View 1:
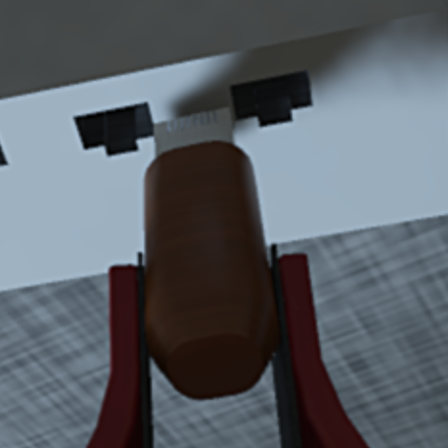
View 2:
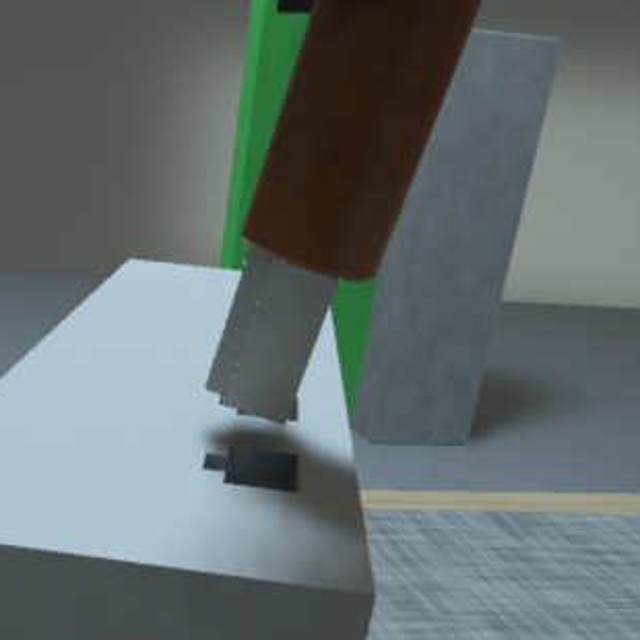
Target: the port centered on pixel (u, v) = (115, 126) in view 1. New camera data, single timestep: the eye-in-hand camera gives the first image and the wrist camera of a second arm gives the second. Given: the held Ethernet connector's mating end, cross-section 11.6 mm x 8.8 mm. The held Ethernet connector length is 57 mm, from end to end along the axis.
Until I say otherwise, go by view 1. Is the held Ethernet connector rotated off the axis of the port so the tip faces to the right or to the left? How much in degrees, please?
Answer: 0°

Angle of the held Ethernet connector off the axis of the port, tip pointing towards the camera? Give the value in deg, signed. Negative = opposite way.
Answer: -11

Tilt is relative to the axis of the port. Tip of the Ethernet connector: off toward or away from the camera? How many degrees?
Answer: Away, 11°
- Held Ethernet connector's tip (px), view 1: [195, 133]
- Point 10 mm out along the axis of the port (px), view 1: [115, 169]
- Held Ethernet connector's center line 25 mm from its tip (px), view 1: [202, 221]
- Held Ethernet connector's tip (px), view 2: [255, 400]
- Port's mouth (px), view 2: [268, 404]
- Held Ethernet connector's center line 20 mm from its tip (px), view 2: [324, 204]
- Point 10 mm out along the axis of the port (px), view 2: [281, 317]
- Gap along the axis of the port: 3.4 mm
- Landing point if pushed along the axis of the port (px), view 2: [250, 431]
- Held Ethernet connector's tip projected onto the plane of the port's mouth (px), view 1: [194, 119]
